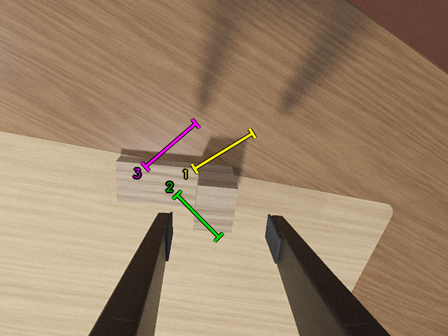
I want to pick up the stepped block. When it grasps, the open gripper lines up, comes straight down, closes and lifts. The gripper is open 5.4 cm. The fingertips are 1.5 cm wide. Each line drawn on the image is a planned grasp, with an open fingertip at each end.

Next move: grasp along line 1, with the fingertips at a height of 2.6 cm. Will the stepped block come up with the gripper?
No.
